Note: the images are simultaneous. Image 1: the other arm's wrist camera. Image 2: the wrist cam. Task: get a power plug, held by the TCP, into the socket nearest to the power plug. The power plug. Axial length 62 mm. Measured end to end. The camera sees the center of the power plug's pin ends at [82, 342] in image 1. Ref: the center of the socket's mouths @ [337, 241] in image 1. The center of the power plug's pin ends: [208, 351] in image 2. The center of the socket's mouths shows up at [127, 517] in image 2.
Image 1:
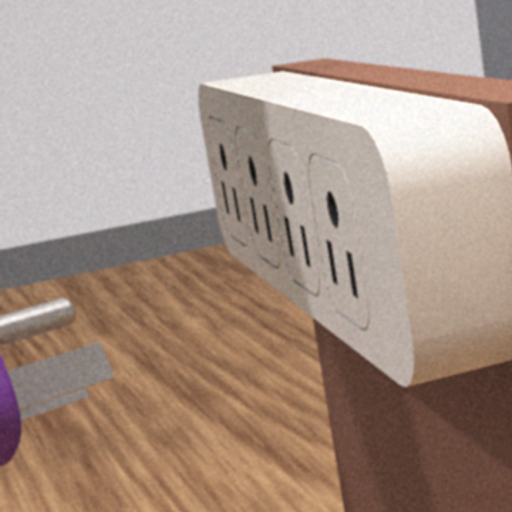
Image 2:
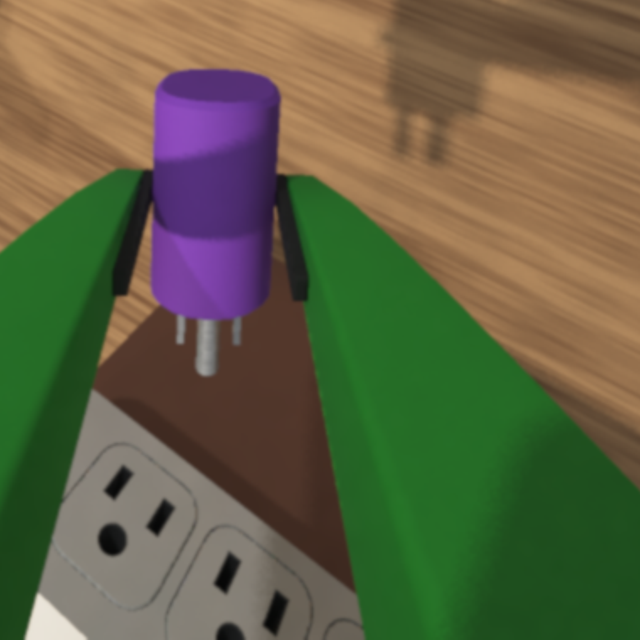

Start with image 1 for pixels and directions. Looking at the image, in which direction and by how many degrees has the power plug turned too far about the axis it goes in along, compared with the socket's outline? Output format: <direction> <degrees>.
counterclockwise 25

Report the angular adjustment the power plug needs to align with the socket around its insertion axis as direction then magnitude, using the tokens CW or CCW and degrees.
CW 25

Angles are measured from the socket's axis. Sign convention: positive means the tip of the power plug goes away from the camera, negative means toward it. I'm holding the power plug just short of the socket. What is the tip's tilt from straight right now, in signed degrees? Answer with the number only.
18

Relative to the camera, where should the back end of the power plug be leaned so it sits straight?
Away from the camera

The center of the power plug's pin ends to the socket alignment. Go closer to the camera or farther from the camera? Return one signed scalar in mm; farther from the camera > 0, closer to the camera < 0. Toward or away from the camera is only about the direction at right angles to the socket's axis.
-2

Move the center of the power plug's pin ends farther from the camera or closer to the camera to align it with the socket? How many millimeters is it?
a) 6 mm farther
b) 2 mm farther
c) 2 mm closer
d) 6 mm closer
c

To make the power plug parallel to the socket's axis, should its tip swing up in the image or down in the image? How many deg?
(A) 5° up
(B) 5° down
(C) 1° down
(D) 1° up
B

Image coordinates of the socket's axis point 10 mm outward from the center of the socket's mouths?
[283, 252]

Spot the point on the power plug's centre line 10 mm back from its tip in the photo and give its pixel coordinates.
[25, 360]

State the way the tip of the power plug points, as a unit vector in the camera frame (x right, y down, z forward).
[0.70, -0.25, 0.67]

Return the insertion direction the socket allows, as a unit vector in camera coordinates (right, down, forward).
[0.89, -0.20, 0.41]

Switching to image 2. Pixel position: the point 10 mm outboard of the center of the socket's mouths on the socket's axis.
[139, 488]

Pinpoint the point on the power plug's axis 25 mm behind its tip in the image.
[212, 247]

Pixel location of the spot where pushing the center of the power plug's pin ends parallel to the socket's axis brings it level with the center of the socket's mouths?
[148, 489]

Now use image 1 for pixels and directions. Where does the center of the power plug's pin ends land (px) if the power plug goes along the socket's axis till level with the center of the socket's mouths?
[343, 285]
